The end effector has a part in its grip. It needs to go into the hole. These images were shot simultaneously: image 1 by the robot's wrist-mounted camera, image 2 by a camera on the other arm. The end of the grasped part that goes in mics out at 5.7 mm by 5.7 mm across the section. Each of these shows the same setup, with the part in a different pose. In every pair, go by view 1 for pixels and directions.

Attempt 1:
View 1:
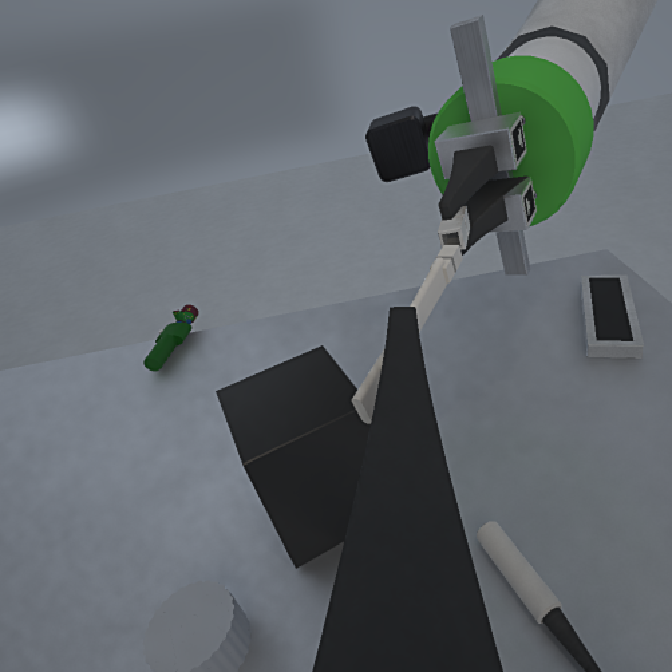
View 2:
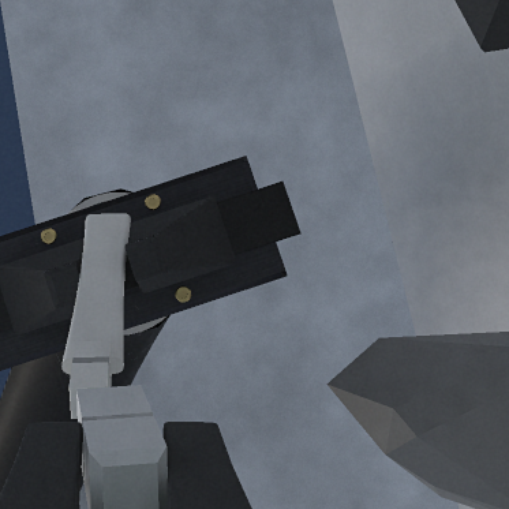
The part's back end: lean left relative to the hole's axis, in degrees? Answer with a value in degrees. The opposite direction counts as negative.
10.2
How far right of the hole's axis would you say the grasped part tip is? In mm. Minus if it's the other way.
1.7
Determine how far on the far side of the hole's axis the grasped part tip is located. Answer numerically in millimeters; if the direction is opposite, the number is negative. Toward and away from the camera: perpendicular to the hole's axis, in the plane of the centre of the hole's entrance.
-2.8
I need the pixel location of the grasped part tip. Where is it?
(453, 251)

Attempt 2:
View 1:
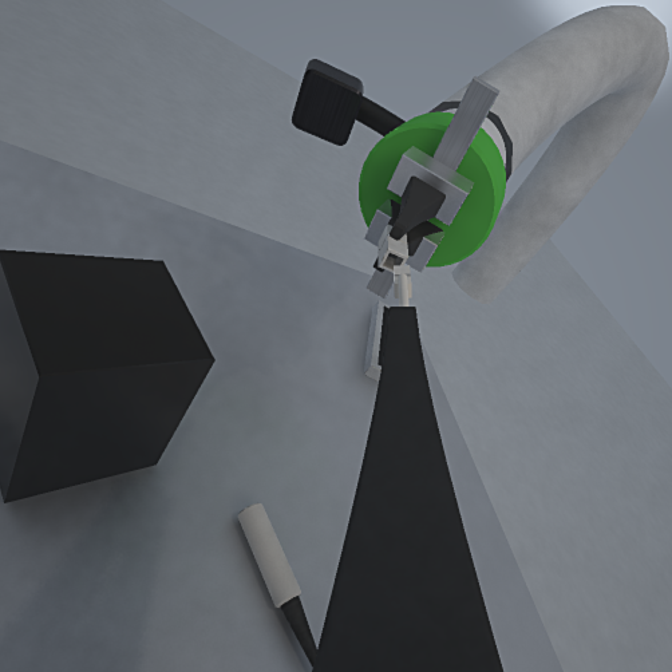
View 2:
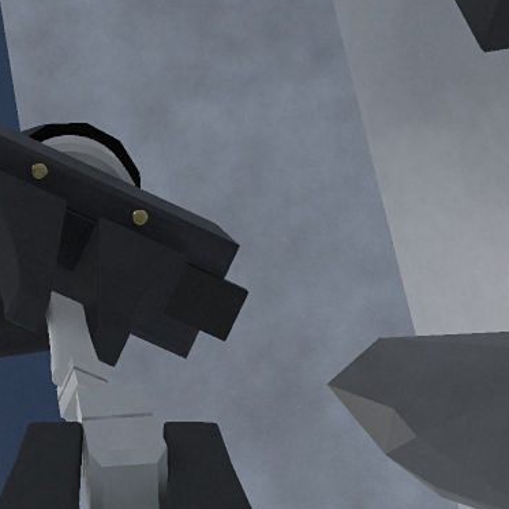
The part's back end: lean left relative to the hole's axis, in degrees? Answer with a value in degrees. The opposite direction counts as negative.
-0.1
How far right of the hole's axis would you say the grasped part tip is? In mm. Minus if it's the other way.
2.9
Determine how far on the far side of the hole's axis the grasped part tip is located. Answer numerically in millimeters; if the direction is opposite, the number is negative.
-1.1
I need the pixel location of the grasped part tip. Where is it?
(401, 272)

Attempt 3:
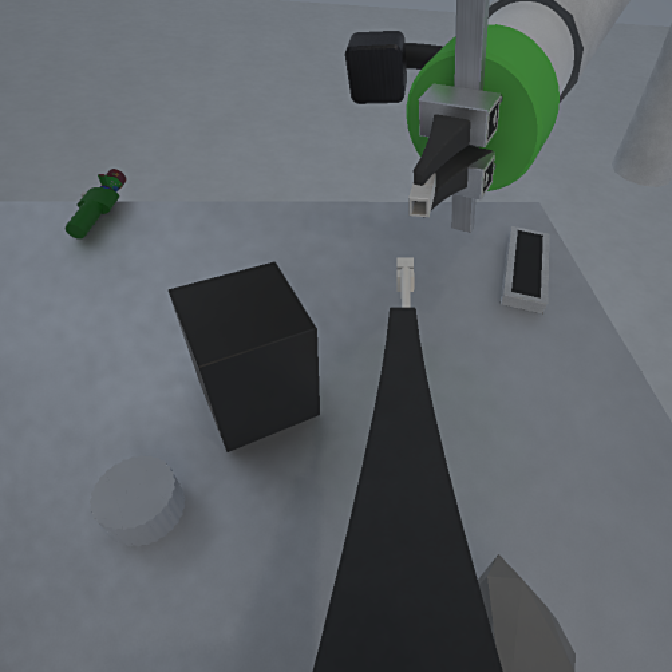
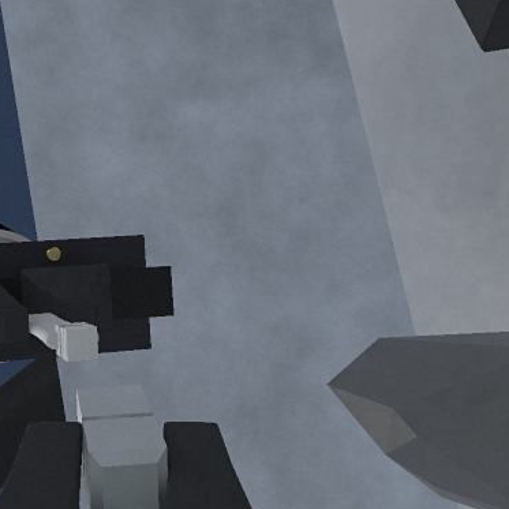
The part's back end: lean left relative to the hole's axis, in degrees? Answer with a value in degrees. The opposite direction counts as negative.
-8.0
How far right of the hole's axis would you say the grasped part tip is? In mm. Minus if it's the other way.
0.5
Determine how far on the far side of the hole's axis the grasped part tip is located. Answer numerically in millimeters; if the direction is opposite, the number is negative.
-1.1
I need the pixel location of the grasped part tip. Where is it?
(405, 264)
